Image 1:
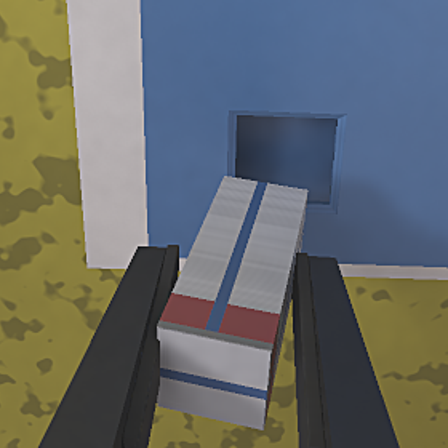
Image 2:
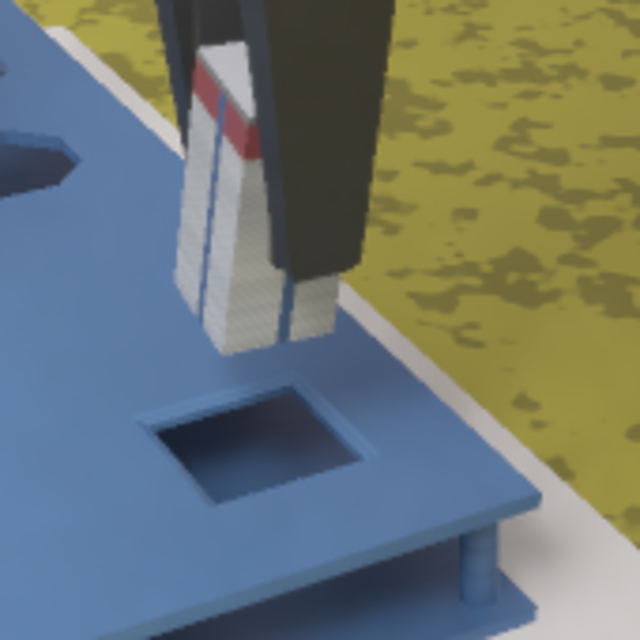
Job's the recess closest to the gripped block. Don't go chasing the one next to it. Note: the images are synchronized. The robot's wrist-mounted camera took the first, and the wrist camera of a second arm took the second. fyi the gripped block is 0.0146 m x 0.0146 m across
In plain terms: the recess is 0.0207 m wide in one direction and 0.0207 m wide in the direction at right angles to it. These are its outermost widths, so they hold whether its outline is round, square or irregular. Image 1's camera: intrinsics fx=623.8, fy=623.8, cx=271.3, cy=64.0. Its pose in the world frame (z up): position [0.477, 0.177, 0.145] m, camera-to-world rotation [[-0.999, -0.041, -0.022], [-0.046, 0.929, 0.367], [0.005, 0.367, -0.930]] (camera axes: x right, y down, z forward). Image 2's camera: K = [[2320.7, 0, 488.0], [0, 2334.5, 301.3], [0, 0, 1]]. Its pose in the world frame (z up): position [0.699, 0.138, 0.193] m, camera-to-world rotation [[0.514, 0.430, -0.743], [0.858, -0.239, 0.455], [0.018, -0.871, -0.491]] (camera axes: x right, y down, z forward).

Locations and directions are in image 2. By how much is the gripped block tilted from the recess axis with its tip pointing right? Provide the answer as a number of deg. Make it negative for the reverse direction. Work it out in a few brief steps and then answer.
Tip at [253, 308]
10 mm back along its center line: [261, 241]
If it were straight, that would be at [250, 234]
The difference has a component of 10.4 px right
At about 8.43 px/mm, that's 10.4 / 8.43 = 1.2 mm
Its tail end leans asin(1.2 / 10) = 7° that way, so its tip points left
=> -7
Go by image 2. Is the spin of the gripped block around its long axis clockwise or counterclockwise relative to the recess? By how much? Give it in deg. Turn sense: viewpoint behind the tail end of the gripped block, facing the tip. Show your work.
Across its tip, its midline runs from [197, 319] to [307, 297]
Matched to the recess, that would run from [198, 320] to [306, 296]
So it's rolled about 2° clockwise
=> Clockwise, 2°
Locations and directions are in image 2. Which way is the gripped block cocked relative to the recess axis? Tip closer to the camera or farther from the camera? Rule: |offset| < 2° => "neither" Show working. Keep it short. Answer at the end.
Tip at [253, 308]
10 mm back along its center line: [261, 241]
If it were straight, that would be at [250, 234]
The difference has a component of 5.8 px closer to the camera
At about 3.94 px/mm, that's 5.8 / 3.94 = 1.5 mm
Its tail end leans asin(1.5 / 10) = 9° that way, so its tip points farther from the camera
=> Farther
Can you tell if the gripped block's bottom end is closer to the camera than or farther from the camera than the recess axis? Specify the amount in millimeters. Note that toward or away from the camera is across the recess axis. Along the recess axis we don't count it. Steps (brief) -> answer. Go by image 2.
Image 2: tip at [253, 308], recess at [255, 434]
Image 1: tip at [263, 216], recess at [284, 164]
Let g be the gap along the axis, d the offset away from image 2's camera, and s the offset to the right in image 2
s ≈ 0.3 mm
In image 2 it looks 15.3 mm out along the axis: 0.84 g + 0.54 d = 15.3
In image 1 it looks -4.3 mm across the axis (right is positive): 0.86 d - 0.5 s = -4.3
Solving: g = 21.3 mm, d = -4.8 mm
=> Closer, 4.8 mm
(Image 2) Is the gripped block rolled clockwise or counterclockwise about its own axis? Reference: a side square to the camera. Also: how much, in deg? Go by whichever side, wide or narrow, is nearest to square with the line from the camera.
Counterclockwise, 28°
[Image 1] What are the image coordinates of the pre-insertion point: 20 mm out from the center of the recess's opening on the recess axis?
[287, 221]
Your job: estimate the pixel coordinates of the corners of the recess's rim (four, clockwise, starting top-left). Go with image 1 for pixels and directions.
[236, 117], [338, 121], [330, 207], [233, 204]
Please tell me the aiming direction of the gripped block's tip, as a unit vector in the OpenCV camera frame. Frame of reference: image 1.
[0.18, -0.40, 0.90]
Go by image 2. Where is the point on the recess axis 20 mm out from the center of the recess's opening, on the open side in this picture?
[250, 297]
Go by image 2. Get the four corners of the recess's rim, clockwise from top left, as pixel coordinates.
[147, 417], [291, 377], [364, 451], [215, 497]
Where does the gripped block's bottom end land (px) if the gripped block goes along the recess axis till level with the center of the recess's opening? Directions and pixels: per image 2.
[258, 454]
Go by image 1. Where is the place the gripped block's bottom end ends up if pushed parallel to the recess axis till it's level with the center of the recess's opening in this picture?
[263, 156]
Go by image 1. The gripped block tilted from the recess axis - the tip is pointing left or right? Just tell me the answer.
Right
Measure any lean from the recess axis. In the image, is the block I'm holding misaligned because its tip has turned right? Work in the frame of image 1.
Yes
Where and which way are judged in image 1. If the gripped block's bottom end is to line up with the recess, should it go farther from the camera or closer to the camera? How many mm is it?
Farther, 1.9 mm
